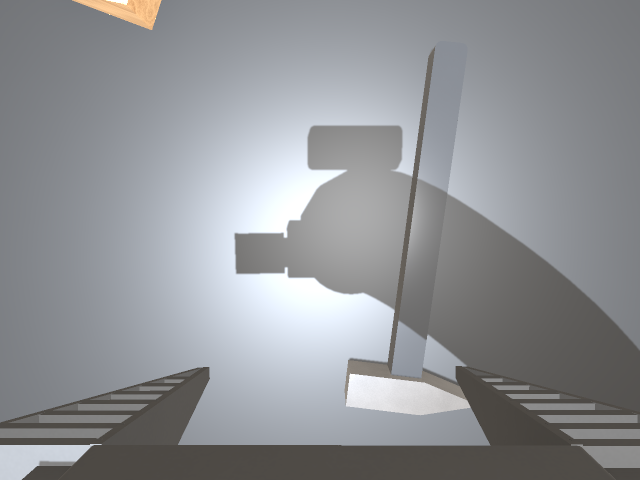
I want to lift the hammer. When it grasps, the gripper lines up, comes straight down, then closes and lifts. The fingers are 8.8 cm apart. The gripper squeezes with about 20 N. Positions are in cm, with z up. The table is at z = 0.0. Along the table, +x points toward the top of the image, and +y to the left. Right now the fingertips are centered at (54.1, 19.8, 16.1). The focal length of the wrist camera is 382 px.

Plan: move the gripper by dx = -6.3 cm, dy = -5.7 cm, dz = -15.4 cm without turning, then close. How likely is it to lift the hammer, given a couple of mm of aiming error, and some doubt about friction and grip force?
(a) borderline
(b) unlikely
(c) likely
a
